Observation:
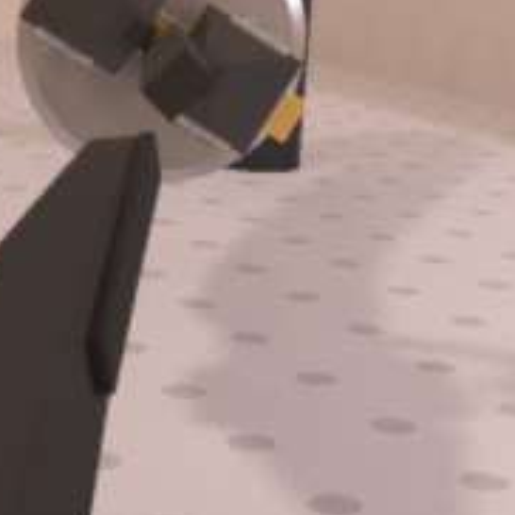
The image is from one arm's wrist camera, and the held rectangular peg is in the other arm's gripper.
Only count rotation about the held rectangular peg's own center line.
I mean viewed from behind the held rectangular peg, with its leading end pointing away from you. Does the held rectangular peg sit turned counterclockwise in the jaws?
yes
